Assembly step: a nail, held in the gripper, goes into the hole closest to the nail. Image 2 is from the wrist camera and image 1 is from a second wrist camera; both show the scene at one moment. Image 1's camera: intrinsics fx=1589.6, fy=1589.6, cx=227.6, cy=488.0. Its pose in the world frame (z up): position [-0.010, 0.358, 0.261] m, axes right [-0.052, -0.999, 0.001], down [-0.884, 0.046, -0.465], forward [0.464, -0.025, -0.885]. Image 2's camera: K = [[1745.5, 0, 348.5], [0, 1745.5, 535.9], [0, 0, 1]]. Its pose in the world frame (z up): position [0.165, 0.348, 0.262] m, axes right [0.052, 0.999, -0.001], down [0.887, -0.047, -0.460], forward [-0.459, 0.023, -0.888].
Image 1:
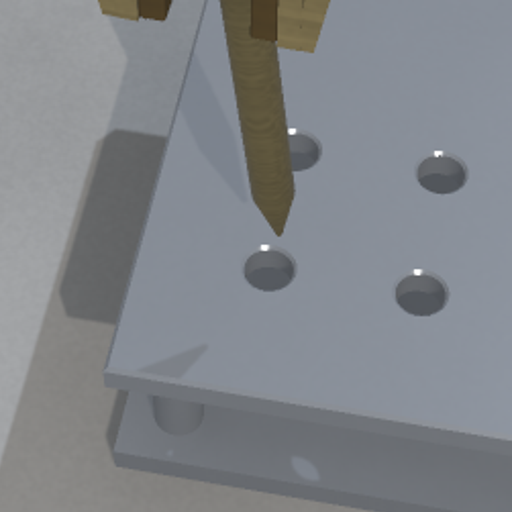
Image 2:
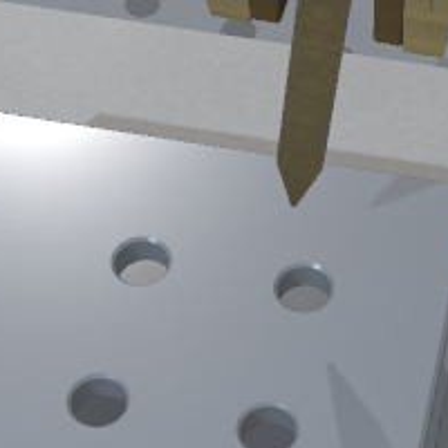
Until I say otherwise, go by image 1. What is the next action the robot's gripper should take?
Tilt the nail's upper end 6.9° right, pivoting on its bottom. Shift the nail 1 mm left and 2 mm away from the camera. Then slide it straight in.
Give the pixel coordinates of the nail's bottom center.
(279, 233)
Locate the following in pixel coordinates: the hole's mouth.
(268, 268)
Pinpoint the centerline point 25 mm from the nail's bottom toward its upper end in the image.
(249, 25)
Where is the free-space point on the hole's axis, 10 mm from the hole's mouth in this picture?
(271, 201)
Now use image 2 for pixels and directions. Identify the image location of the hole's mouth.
(304, 287)
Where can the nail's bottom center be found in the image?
(293, 204)
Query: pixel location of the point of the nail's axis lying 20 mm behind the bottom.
(318, 37)
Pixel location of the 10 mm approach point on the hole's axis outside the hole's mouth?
(301, 214)
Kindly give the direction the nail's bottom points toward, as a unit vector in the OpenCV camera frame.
[-0.12, 0.43, 0.89]
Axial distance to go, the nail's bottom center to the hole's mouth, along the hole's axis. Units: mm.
8 mm
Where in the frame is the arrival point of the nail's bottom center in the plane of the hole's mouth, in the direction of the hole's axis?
(296, 265)
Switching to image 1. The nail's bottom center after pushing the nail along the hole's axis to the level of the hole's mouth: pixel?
(276, 288)
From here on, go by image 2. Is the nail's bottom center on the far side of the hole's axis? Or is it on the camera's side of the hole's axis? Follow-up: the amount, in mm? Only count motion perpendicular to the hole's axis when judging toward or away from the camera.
far side, 2 mm
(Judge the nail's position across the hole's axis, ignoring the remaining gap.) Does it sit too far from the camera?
Yes.
